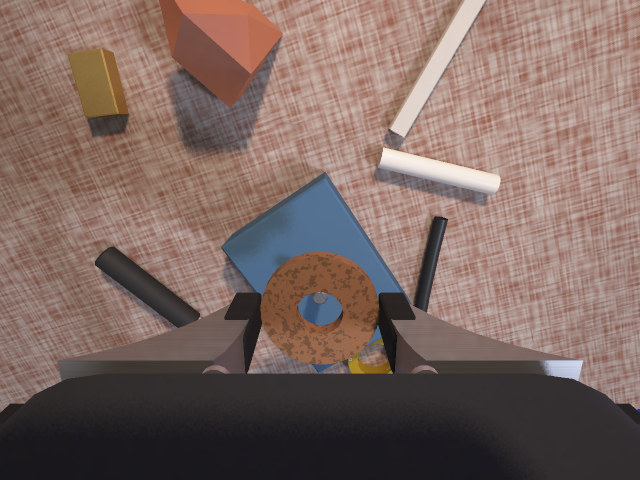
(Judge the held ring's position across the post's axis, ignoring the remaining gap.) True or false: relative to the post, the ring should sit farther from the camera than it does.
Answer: True
